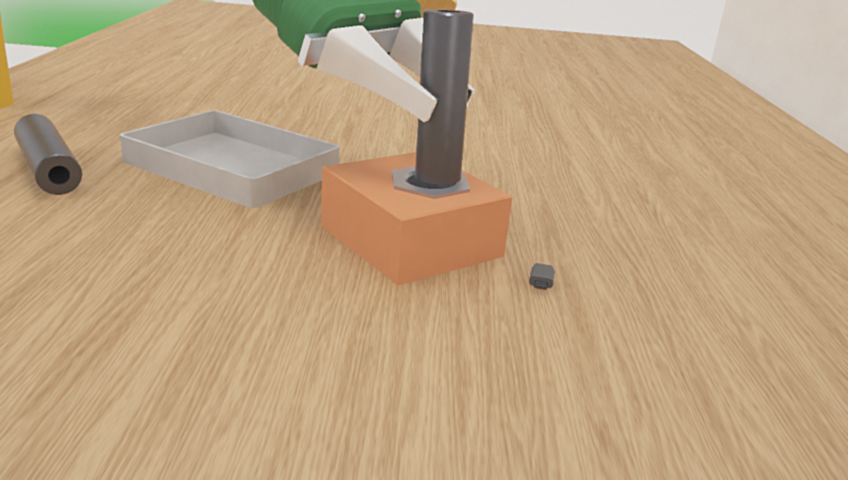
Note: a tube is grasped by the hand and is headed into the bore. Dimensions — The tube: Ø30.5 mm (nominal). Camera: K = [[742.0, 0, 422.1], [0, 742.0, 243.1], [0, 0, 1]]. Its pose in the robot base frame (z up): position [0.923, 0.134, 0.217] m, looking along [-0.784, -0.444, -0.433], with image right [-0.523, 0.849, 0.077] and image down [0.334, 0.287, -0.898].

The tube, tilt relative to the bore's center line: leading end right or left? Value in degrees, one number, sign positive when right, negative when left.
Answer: +1.4
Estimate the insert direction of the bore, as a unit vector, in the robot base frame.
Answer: [0.00, 0.00, -1.00]
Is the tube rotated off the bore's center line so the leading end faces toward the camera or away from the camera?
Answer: Toward
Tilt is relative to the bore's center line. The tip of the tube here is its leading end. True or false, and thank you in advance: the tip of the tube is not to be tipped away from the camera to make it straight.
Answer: False
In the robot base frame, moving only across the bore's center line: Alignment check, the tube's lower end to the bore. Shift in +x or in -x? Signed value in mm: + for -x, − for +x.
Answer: -4.4
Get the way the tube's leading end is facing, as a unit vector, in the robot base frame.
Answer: [0.04, 0.05, -1.00]
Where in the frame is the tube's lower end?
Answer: [437, 177]
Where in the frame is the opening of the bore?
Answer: [430, 179]
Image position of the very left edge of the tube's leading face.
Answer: [414, 175]
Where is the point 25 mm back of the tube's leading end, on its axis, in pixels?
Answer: [440, 139]
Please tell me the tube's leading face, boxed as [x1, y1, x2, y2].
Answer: [414, 170, 461, 184]
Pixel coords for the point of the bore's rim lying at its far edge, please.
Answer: [431, 171]
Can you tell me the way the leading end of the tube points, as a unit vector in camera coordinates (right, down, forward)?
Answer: [-0.05, 0.92, 0.38]
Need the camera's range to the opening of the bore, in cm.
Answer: 48.5 cm
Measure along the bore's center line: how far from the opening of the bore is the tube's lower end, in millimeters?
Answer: 1.1 mm
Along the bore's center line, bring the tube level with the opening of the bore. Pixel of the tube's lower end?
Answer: [437, 178]
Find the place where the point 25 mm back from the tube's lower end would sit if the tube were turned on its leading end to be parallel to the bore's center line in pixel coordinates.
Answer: [441, 140]
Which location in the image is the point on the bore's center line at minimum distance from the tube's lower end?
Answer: [430, 177]
